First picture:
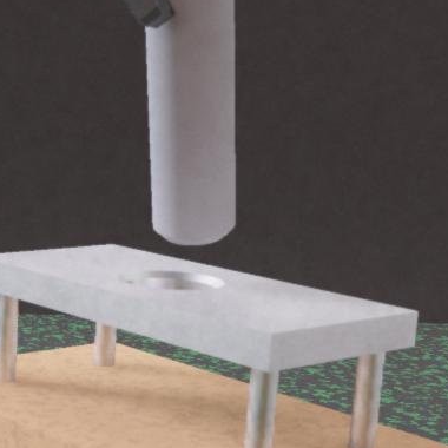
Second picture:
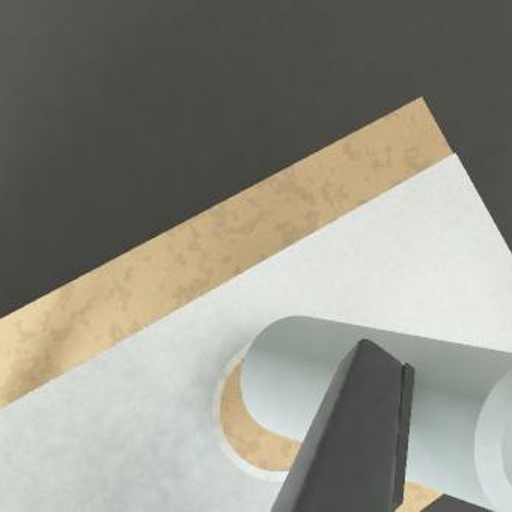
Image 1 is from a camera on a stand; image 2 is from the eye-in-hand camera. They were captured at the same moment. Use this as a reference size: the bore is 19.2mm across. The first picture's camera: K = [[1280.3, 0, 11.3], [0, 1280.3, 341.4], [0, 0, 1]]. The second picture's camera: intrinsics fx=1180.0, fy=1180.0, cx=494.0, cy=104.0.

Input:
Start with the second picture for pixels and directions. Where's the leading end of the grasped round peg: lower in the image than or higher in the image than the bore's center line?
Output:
Higher
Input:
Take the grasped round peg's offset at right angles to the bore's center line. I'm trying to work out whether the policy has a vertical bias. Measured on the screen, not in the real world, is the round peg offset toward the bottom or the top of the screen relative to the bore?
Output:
Top
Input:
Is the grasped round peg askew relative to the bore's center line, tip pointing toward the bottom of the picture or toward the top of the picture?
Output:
Up
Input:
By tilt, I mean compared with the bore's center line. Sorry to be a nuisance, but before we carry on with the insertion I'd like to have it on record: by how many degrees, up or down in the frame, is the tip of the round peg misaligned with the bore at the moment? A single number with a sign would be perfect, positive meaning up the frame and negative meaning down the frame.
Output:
+8.3°
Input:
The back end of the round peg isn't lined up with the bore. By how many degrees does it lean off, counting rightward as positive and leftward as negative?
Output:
+14.1°
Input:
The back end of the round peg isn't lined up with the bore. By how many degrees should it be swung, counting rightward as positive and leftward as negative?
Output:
-14.1°
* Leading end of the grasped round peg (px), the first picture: (194, 232)
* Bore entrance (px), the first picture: (170, 279)
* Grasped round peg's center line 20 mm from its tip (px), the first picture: (192, 140)
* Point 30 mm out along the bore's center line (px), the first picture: (180, 133)
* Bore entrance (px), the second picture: (284, 406)
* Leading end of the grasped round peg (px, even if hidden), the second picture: (287, 372)
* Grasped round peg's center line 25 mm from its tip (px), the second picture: (379, 396)
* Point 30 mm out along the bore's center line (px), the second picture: (341, 405)
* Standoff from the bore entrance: 10 mm
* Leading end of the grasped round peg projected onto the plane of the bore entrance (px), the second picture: (272, 374)
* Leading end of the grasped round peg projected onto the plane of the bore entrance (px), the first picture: (190, 278)
